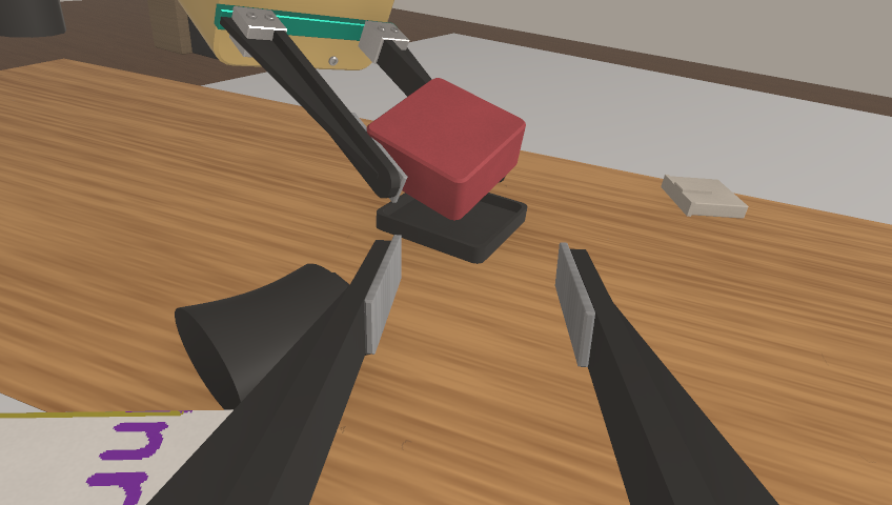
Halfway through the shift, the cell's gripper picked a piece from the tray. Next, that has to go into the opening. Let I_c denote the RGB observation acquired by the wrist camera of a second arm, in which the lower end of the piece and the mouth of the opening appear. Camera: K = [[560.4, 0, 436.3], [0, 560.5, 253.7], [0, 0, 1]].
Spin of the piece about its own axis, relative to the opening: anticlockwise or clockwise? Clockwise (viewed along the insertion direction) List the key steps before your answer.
Across its leading end, its midline runs from x=402, y=142 to x=487, y=191
Matched to the opening, that would run from x=398, y=145 to x=491, y=187
So it's rolled about 6° clockwise
Answer: Clockwise
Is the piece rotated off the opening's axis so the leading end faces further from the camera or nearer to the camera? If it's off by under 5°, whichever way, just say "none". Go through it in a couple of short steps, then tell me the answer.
If it were straight, the piece would be seen about 68° from end-on
It's seen about 48° from end-on
Its tail end leans 68 - 48 = 20° nearer to the camera, so its leading end points further from the camera
Answer: Further
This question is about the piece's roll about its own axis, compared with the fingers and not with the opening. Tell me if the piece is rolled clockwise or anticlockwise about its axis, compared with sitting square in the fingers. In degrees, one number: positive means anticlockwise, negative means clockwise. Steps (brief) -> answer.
Across its leading end, its midline runs from x=402, y=142 to x=487, y=191
Square in the fingers, that would run from x=414, y=135 to x=475, y=199
So it's rolled about 18° anticlockwise
Answer: 18
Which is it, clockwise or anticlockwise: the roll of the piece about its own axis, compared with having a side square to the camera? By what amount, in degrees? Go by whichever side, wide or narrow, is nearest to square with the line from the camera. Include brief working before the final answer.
Across its leading end, its midline runs from x=402, y=142 to x=487, y=191
Square to the camera, that would run from x=390, y=160 to x=497, y=171
So it's rolled about 33° clockwise
Answer: Clockwise, 33°
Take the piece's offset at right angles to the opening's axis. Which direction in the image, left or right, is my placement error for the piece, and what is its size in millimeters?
Left, 6.2 mm
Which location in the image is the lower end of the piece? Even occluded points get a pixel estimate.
x=443, y=165
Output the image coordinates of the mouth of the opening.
x=454, y=208
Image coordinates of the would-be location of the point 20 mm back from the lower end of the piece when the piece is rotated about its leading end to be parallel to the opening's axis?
x=448, y=117
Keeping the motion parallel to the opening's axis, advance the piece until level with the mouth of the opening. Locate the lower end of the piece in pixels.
x=439, y=208
